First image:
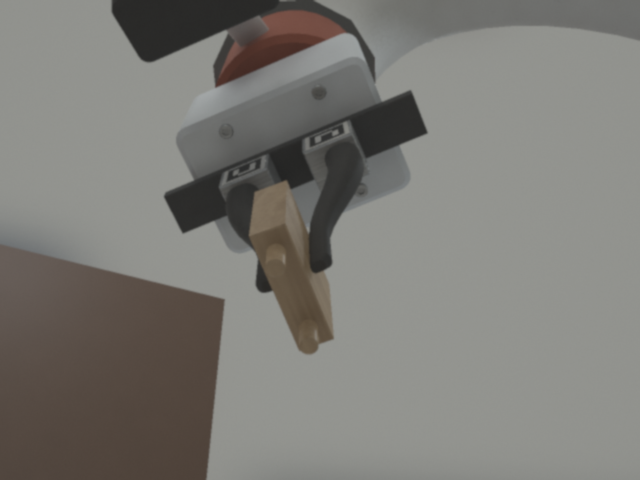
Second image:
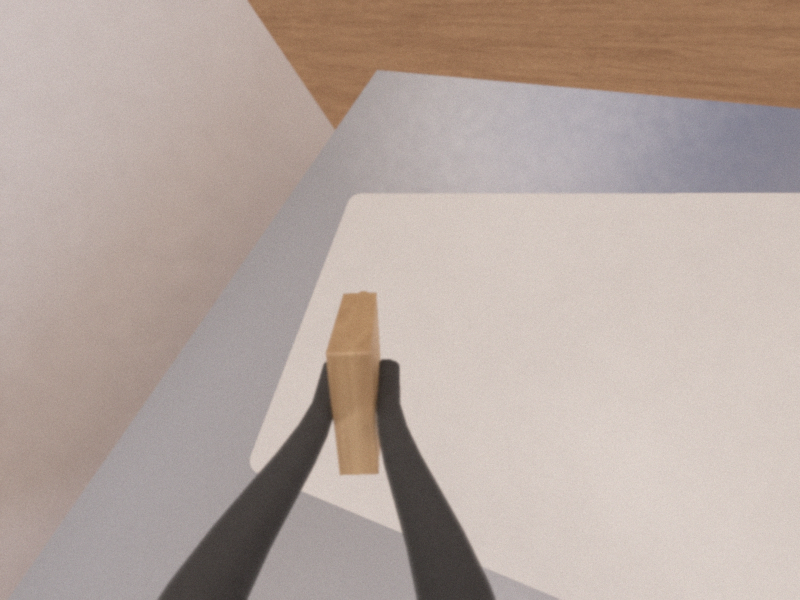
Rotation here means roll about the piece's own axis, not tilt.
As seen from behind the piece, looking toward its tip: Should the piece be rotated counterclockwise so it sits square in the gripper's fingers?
No
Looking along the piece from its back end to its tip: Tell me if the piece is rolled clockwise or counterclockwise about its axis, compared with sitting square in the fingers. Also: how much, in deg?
2.2 degrees counterclockwise
